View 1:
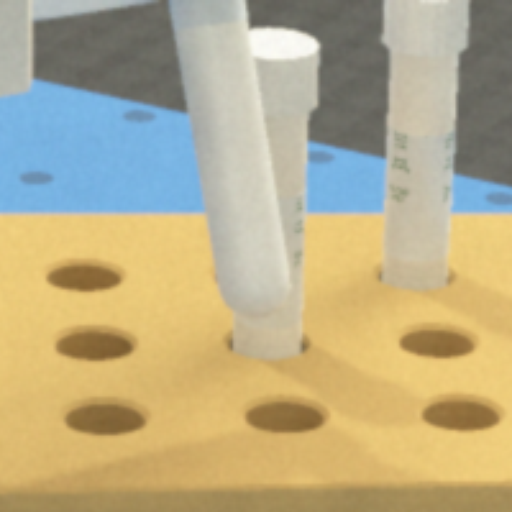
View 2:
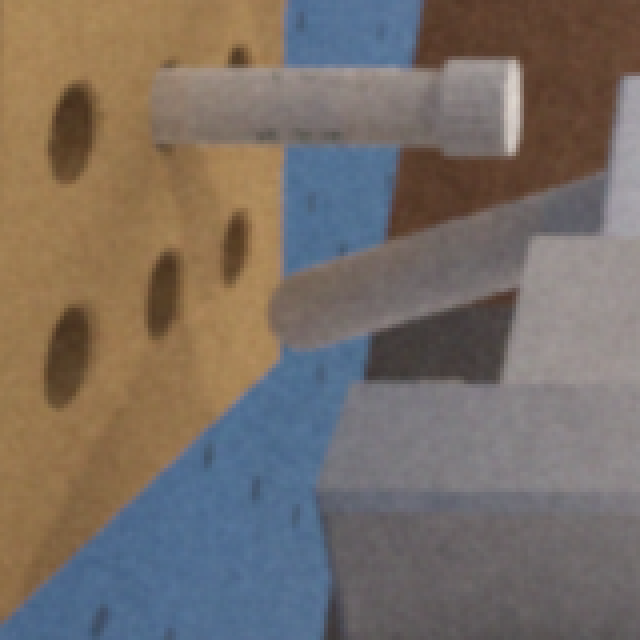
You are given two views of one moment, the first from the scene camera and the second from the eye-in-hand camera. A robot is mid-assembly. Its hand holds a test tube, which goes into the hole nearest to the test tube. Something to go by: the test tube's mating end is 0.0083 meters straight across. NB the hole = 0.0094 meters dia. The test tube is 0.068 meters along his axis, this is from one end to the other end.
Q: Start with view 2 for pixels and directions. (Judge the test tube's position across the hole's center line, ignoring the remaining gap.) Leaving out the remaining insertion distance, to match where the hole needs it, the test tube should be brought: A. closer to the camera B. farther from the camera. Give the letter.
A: B
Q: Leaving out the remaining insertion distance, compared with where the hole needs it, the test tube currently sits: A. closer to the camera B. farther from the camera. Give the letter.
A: A
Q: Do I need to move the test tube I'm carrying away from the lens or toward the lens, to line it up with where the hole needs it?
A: I need to move it away from the lens.
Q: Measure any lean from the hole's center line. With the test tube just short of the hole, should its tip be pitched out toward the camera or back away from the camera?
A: Out toward the camera
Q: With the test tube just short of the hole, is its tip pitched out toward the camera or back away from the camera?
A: Back away from the camera
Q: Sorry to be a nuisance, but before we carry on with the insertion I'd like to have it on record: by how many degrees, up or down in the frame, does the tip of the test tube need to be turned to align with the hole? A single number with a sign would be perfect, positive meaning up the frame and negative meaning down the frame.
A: +15.7°
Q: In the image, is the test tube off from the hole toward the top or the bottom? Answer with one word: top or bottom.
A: bottom
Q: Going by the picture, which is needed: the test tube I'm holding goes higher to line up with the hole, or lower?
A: higher
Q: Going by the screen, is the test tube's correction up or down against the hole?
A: The correction is up on the screen.
